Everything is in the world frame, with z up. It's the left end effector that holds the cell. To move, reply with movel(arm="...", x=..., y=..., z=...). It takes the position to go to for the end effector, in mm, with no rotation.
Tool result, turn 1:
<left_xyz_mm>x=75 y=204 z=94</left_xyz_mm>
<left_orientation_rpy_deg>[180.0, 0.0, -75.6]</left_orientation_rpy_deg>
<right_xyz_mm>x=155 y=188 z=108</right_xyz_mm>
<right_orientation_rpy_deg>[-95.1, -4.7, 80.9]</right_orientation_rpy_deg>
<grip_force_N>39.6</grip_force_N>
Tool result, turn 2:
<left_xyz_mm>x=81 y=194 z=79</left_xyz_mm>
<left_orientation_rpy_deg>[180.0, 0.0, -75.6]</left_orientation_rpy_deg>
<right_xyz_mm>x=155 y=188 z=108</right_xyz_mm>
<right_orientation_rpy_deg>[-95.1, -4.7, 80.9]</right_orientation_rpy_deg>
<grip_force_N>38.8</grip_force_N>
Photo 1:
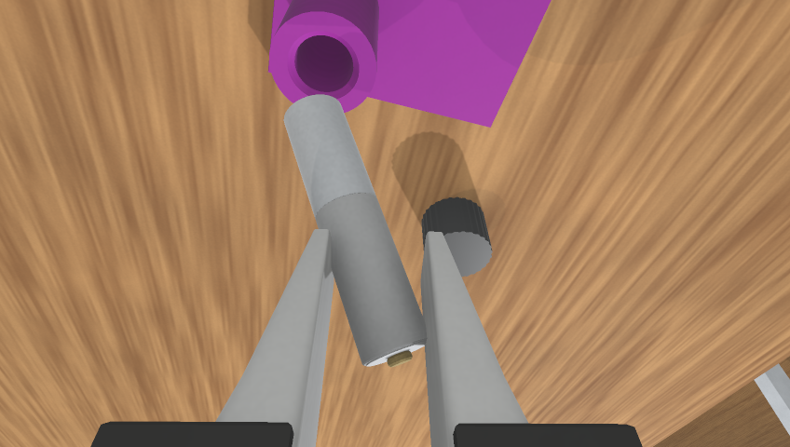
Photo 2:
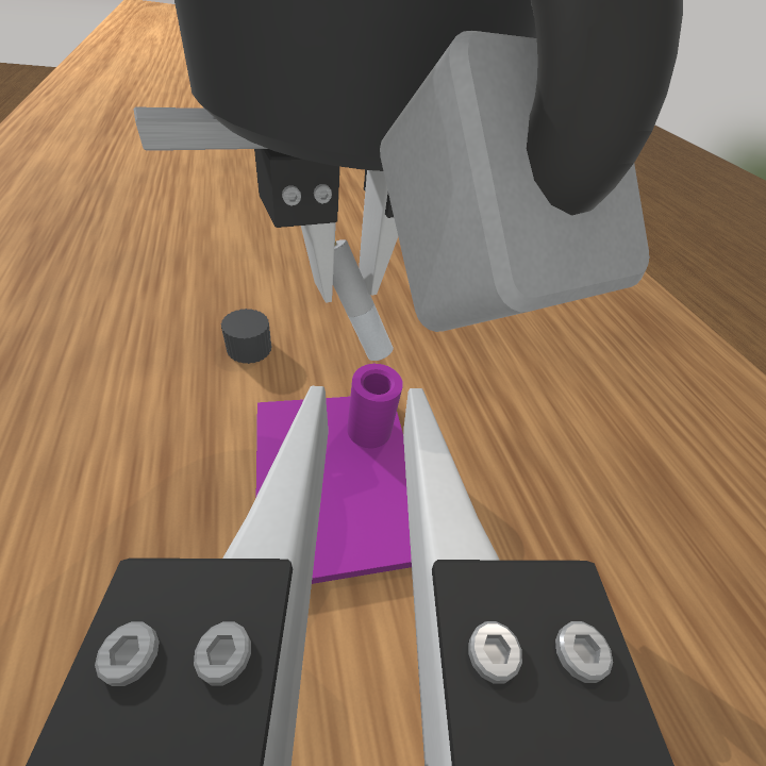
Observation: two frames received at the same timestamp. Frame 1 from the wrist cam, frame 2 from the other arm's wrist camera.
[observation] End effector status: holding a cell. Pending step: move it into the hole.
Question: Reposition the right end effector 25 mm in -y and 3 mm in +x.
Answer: movel(arm="right", x=158, y=163, z=108)
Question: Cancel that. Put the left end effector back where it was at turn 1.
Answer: movel(arm="left", x=75, y=204, z=94)
